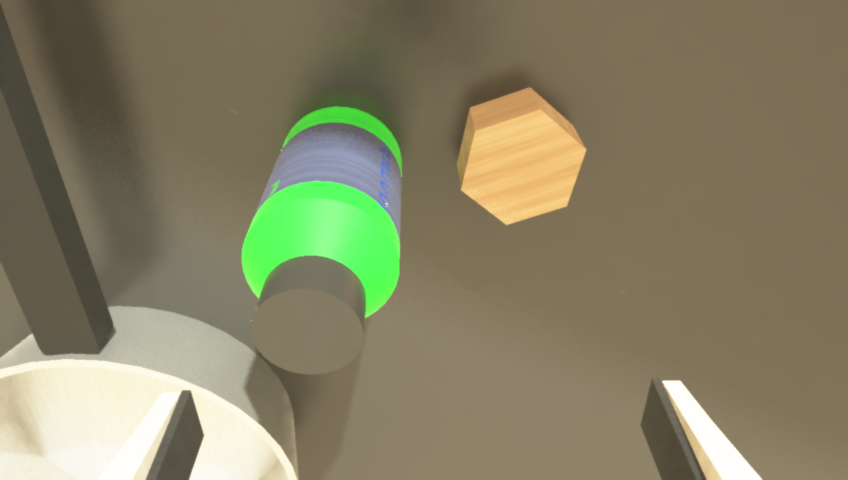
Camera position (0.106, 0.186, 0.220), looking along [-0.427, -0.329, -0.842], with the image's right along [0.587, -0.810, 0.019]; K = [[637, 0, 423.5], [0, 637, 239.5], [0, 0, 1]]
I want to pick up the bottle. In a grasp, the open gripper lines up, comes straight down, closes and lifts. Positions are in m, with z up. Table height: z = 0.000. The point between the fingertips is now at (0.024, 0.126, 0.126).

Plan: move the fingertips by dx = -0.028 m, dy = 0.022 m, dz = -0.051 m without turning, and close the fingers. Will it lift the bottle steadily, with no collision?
Yes.
